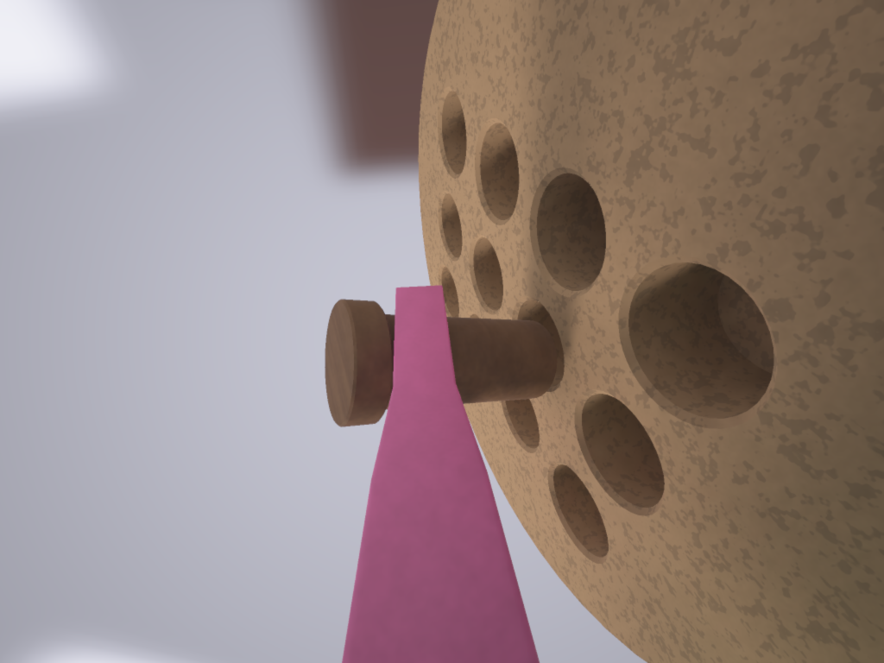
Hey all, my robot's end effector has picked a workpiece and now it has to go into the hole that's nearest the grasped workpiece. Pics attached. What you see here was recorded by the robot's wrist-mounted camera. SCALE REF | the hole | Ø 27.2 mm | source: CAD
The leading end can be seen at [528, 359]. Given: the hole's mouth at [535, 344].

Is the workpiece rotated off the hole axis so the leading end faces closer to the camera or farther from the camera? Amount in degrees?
17° farther

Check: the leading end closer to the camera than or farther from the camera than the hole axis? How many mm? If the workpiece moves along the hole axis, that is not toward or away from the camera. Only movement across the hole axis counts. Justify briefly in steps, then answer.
Leading end at [528, 359], hole at [535, 344]
Gap along the axis ≈ 5.8 mm
Pushed straight in, it lands at [546, 354]
Its miss has a component of 7.5 px closer to the camera
Scale that way ≈ 1.58 px/mm
Offset = 7.5 / 1.58 = 4.7 mm
Answer: 4.7 mm closer

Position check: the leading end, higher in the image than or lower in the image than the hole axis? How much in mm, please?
3.7 mm lower

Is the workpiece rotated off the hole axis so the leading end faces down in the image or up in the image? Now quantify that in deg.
12° down
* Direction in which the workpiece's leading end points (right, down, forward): [0.89, 0.02, 0.46]
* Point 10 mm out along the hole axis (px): [505, 352]
